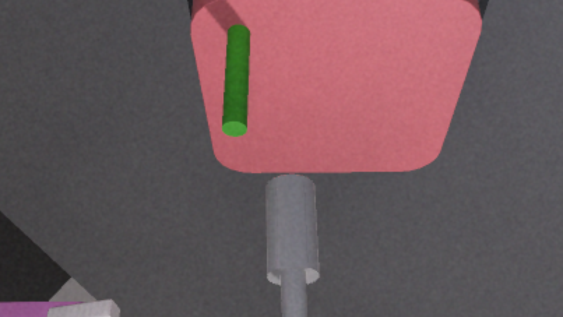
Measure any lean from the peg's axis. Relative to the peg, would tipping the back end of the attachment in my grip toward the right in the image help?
No

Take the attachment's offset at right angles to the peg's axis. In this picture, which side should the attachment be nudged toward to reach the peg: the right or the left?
It should be nudged toward the left.

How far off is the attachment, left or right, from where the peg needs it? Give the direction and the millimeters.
12 mm right

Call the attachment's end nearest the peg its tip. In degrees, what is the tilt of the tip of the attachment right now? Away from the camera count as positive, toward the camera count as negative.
-2°

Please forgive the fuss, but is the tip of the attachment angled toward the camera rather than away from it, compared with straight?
Yes
